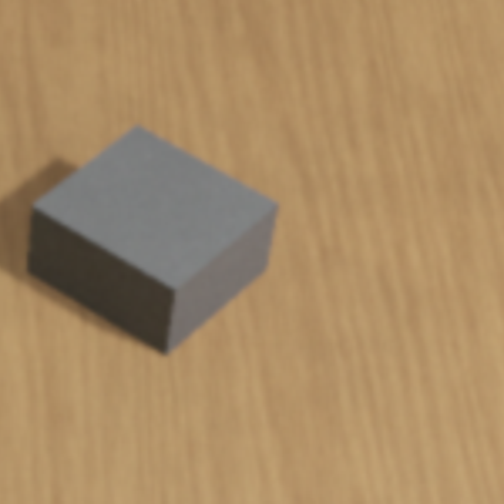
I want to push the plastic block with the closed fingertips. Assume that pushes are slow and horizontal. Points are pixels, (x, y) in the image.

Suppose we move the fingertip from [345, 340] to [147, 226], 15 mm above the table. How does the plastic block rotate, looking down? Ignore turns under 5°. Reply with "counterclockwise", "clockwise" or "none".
none
